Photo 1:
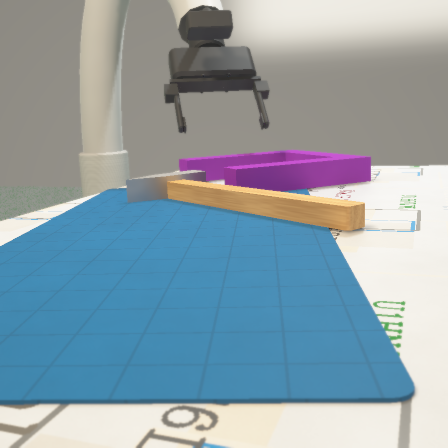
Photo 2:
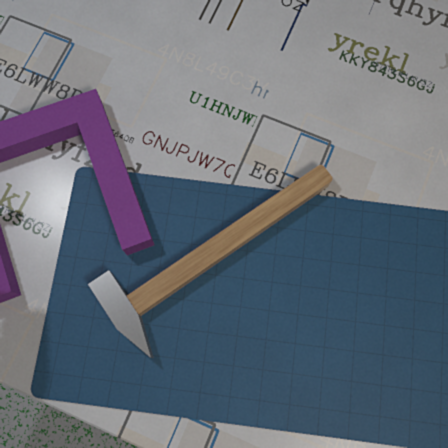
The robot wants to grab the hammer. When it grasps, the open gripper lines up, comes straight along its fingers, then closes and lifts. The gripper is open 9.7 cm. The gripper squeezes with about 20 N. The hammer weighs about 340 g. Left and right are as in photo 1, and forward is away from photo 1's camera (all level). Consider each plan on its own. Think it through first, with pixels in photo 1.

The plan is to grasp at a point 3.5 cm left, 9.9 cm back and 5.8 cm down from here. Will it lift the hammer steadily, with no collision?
Open fingertips: [151, 189] and [238, 183]
Their height above the table: 0.6 cm
Way in: clear.
The fingers overlap it by 1.4 cm from their tips.
They meet a corner or a slope.
That's too steep for friction to hold.
Answer: No

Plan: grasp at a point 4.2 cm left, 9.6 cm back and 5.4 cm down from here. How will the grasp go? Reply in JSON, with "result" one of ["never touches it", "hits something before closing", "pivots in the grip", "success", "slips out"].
Open fingertips: [144, 185] and [231, 179]
Their height above the table: 0.9 cm
Way in: clear.
The fingers overlap it by 0.7 cm from their tips.
They meet a corner or a slope.
That's too steep for friction to hold.
Answer: {"result": "slips out"}
